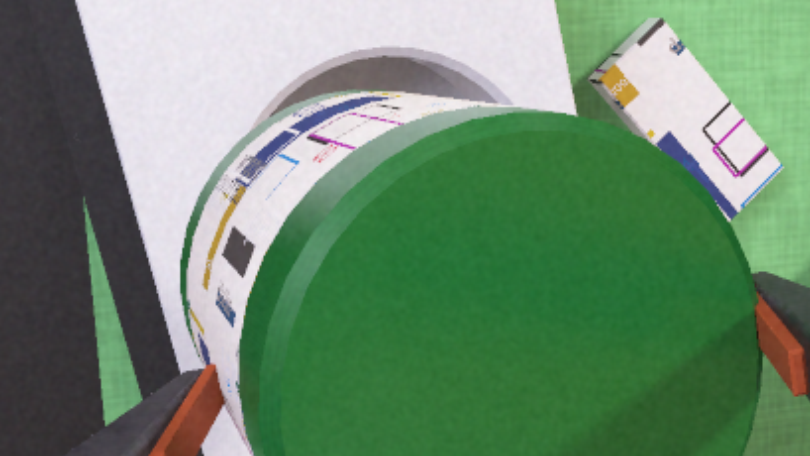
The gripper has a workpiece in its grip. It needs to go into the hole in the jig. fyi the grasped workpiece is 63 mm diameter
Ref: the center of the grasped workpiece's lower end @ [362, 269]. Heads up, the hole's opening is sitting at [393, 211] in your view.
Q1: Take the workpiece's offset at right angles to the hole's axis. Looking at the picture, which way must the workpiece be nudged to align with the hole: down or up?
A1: Up
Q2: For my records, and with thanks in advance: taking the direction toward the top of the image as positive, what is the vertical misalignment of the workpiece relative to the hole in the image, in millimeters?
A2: -2.6 mm
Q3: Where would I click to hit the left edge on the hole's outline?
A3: [237, 217]
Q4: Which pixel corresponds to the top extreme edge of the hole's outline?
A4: [391, 56]
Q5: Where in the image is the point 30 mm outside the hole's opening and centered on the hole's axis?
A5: [422, 234]
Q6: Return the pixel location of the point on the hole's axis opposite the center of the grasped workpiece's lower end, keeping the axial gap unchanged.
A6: [442, 251]
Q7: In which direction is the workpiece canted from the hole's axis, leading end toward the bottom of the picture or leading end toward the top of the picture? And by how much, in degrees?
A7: down, 1 degree
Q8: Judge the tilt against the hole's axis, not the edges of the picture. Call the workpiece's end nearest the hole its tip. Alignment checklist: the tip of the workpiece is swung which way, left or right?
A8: left
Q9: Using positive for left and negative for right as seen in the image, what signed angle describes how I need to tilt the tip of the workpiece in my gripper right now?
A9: -5°
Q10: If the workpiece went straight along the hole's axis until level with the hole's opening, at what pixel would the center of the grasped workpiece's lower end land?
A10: [326, 226]
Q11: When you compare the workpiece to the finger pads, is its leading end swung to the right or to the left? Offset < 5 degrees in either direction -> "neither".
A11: left
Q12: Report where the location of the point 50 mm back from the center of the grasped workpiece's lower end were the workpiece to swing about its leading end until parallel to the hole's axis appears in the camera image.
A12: [421, 342]
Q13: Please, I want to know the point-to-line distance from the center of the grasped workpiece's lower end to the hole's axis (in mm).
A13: 14.7 mm
